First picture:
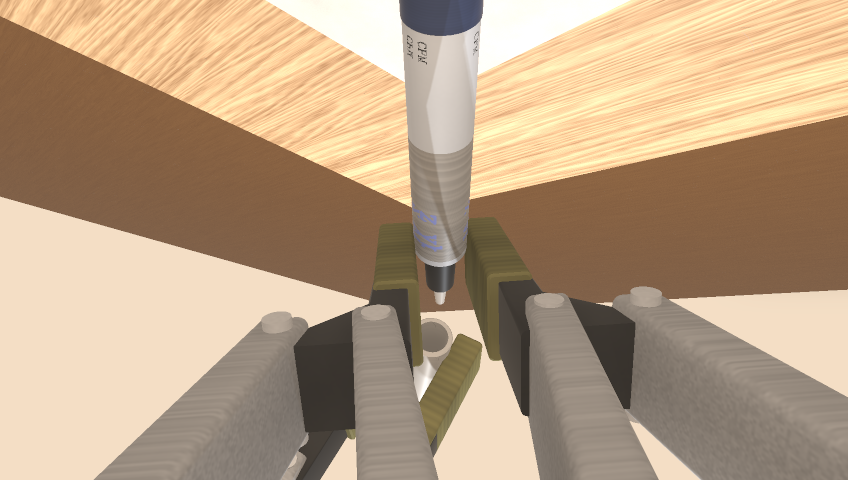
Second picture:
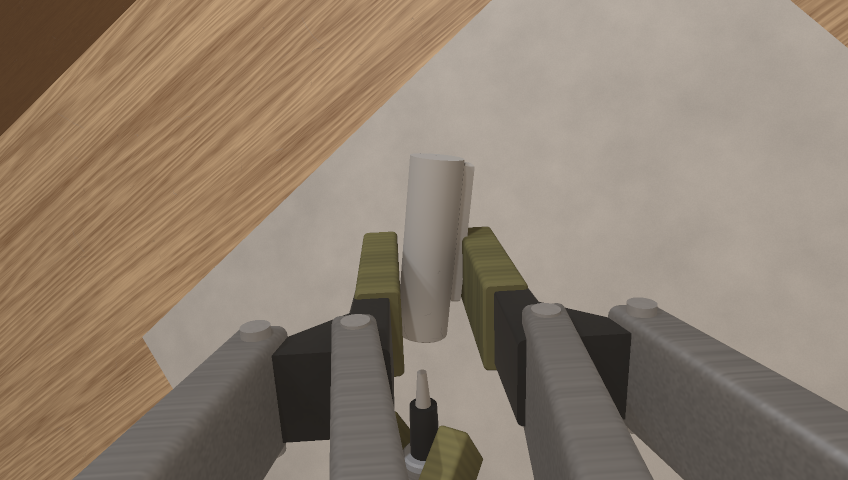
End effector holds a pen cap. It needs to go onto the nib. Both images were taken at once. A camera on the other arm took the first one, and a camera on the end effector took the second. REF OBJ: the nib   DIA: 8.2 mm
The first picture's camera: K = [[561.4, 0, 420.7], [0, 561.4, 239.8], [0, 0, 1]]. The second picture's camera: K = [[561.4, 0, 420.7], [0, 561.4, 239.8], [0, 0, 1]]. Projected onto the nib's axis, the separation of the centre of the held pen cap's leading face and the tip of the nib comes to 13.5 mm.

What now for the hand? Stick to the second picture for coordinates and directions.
Swing the pen cap's rear end 7.0 deg left, pivoting on its leading end. Shift the pen cap 4 mm away from the camera. Then push it straight on.
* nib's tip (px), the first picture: (439, 300)
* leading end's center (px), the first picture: (431, 336)
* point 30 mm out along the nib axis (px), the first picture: (439, 351)
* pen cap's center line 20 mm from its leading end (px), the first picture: (426, 362)
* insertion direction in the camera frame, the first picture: [-0.02, -0.62, -0.78]
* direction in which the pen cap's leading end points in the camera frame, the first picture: [0.07, -0.55, -0.83]
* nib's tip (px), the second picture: (421, 371)
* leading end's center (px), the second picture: (421, 332)
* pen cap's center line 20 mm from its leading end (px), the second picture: (428, 254)
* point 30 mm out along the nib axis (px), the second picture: (416, 263)
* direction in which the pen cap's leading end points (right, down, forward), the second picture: [-0.08, 0.96, 0.26]
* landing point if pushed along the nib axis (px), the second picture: (423, 380)
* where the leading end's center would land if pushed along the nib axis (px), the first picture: (431, 312)
